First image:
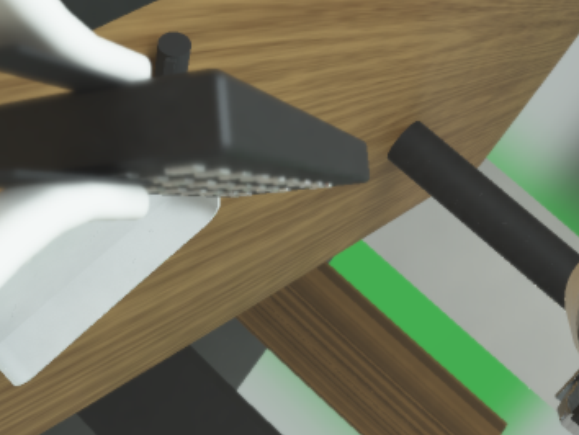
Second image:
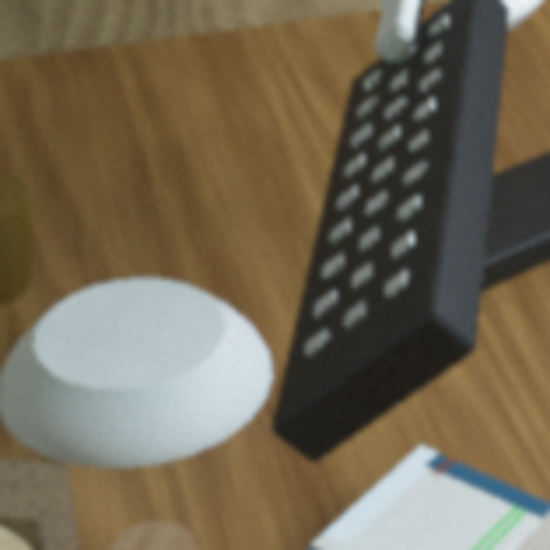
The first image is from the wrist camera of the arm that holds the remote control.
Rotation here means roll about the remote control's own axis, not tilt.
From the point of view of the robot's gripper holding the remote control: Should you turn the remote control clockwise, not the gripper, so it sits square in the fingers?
Yes
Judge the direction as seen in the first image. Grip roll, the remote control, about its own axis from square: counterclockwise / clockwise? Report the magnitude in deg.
Counterclockwise, 6°
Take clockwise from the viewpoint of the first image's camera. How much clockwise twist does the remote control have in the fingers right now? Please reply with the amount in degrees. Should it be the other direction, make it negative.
-6
